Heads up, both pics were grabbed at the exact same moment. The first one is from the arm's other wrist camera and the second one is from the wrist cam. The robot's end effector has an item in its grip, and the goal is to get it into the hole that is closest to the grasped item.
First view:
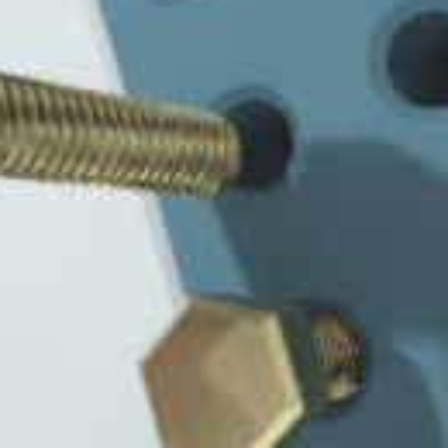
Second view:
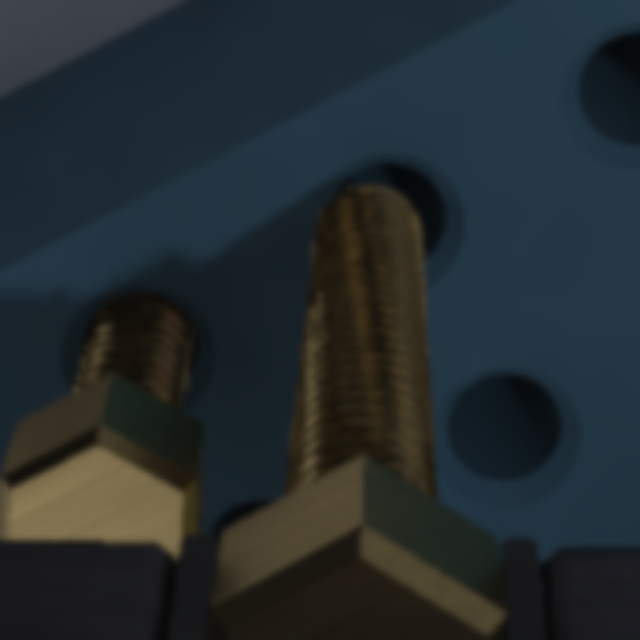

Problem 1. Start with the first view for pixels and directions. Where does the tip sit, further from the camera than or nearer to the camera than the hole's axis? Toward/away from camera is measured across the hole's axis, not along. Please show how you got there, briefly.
The first view: tip at (206, 154), hole at (245, 144)
The second view: tip at (368, 235), hole at (388, 227)
Let g be the gap along the axis, d the offset away from the first view's camera, and s the offset downward in the first view
s ≈ 2.4 mm
In the first view it looks 5.1 mm out along the axis: 0.45 g + 0.89 d - 0.02 s = 5.1
In the second view it looks 0.8 mm out along the axis: 0.47 g - 0.88 d - 0.09 s = 0.8
Solving: g = 6.7 mm, d = 2.4 mm
Answer: further

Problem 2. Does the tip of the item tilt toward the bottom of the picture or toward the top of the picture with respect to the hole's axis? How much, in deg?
up, 1°

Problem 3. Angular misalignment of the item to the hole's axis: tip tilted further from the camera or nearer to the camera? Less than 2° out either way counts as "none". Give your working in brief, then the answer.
If it were straight, the item would be seen about 29° from end-on
It's seen about 36° from end-on
Its tail end leans 36 - 29 = 7° further from the camera, so its tip points nearer to the camera
Answer: nearer
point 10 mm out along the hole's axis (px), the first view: (212, 137)
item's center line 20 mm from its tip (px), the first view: (110, 141)
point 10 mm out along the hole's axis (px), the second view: (389, 274)
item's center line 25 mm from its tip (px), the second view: (365, 338)
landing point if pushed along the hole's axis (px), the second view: (368, 206)
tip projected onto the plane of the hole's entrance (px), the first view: (228, 158)

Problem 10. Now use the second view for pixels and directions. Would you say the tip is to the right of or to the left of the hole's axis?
left
